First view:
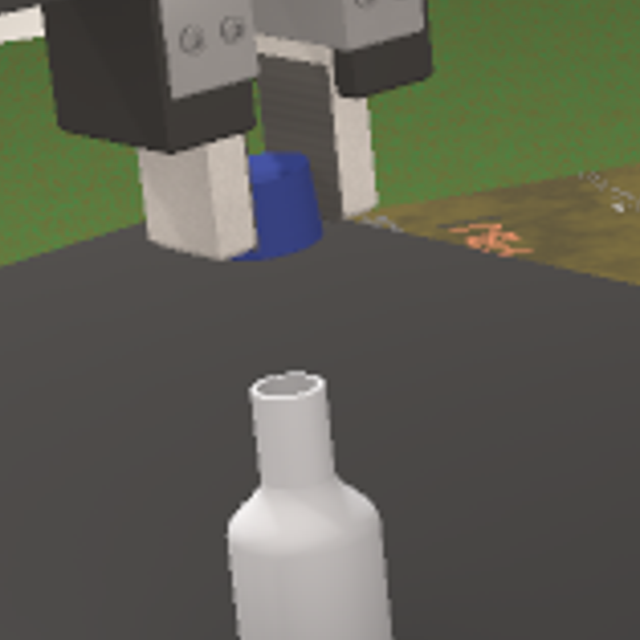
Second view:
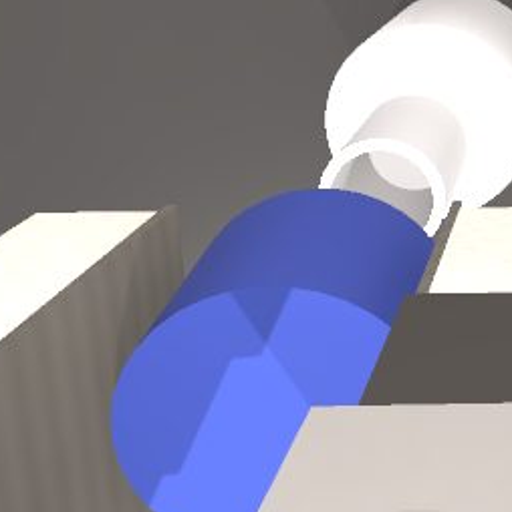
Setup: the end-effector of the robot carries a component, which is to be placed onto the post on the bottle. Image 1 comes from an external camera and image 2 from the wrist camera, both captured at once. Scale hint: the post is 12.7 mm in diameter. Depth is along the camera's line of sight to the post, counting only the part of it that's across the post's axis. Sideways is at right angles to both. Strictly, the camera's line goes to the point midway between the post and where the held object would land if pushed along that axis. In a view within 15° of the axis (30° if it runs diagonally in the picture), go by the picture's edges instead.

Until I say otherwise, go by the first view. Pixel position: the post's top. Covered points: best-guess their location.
[287, 385]
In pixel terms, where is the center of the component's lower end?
[271, 243]
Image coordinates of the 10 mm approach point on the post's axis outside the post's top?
[281, 330]
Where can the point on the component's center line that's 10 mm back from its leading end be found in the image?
[258, 186]
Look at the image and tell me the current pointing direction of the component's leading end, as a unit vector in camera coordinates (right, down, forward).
[0.13, 0.91, 0.39]
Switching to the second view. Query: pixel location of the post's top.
[381, 199]
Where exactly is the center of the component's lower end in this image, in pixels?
[327, 302]
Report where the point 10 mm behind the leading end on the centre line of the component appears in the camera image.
[291, 393]
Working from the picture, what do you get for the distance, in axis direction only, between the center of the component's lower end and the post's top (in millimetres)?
27
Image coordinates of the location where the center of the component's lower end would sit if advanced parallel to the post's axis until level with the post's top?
[405, 170]
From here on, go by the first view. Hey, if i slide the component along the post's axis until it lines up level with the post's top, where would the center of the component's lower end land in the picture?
[288, 393]
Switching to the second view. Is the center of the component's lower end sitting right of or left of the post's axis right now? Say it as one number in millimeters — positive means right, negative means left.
1
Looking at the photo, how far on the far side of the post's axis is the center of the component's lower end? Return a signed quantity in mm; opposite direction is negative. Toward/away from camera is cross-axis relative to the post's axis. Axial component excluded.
-4
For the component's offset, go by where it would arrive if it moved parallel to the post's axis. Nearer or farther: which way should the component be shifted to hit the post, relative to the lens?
Farther
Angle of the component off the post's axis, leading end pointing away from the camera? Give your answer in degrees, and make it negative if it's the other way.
0
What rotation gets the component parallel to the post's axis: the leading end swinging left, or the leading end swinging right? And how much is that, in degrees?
5° right
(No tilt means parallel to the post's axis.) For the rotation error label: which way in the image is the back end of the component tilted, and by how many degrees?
Right, 5°
